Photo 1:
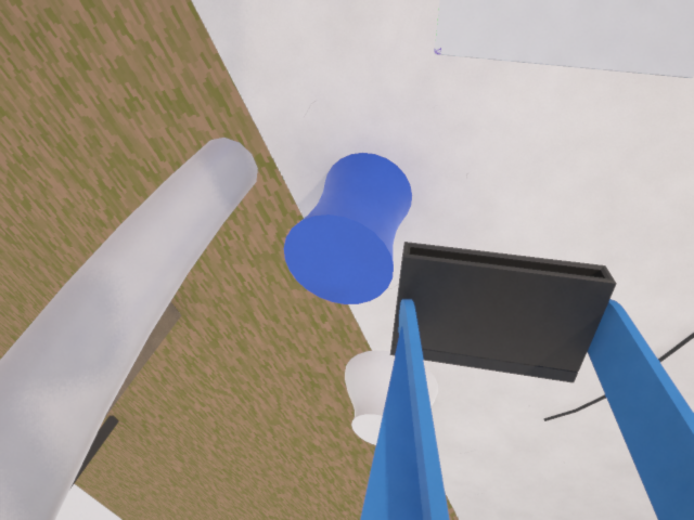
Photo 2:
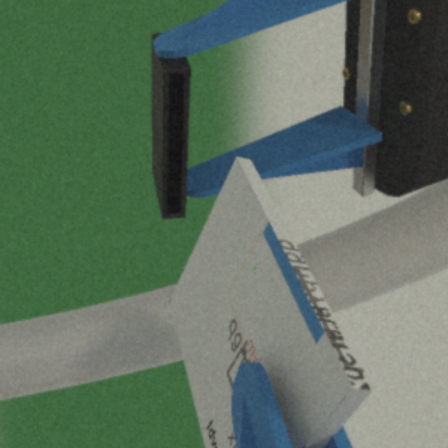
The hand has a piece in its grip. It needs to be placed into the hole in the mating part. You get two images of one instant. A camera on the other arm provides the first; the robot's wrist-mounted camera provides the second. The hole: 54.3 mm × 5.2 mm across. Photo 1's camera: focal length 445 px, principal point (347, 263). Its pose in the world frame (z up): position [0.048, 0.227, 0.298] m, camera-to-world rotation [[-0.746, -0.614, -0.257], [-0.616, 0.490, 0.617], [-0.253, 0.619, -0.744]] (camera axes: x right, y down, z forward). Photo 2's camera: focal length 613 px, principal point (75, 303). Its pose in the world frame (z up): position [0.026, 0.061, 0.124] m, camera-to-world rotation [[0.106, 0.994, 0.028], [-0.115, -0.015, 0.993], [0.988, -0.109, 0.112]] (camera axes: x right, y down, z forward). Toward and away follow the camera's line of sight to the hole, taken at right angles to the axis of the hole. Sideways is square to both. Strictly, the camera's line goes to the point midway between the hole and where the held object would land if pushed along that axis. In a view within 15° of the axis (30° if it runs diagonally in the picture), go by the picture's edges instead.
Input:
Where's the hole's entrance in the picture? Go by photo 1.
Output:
(504, 260)
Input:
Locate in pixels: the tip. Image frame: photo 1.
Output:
(550, 63)
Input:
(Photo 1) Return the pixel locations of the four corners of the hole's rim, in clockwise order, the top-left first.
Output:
(410, 244), (601, 267), (607, 277), (409, 253)
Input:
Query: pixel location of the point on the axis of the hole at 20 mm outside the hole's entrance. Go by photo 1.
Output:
(521, 195)
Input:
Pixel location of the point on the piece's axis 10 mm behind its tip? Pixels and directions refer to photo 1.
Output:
(563, 12)
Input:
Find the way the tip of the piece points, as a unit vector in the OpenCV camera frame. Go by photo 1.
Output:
[-0.01, 0.83, 0.55]
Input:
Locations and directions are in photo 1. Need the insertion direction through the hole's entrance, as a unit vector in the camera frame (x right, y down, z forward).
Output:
[-0.04, 0.85, 0.52]
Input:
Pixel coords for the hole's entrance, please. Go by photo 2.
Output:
(175, 150)
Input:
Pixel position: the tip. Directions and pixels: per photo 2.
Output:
(206, 236)
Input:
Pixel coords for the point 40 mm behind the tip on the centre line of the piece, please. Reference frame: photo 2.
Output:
(239, 330)
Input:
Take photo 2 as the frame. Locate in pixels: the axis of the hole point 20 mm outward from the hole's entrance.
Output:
(183, 178)
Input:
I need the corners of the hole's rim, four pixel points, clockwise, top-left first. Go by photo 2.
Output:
(169, 76), (184, 74), (180, 214), (167, 215)
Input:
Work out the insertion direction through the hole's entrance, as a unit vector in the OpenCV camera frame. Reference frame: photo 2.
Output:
[-0.01, -0.65, 0.76]
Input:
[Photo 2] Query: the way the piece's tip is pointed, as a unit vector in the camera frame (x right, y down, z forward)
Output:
[-0.05, -0.66, 0.75]
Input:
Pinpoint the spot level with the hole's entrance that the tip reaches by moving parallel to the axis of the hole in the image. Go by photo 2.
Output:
(181, 154)
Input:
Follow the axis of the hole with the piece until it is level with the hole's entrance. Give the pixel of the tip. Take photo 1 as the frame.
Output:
(499, 263)
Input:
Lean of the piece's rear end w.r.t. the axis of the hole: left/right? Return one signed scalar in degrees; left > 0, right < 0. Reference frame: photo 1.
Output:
1
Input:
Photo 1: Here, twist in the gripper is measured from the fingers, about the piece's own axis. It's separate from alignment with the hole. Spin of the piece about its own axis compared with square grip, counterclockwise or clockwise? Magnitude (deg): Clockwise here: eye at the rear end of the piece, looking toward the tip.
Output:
Clockwise, 12°
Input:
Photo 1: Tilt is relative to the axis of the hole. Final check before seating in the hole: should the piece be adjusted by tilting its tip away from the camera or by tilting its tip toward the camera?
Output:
It should be adjusted by tilting its tip 3° toward the camera.
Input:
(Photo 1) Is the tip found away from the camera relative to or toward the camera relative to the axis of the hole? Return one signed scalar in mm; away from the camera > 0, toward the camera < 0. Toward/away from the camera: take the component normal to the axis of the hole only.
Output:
-2.7
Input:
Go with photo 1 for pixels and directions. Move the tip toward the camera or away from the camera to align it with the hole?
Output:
Away
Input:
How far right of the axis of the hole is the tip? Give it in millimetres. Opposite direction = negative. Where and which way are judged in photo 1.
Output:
-1.2
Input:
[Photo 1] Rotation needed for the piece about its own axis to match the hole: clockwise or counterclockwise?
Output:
Counterclockwise
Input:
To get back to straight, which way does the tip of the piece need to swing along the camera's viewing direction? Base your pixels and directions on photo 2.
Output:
Away from the camera
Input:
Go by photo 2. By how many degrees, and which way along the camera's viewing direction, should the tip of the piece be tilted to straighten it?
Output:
2° away from the camera
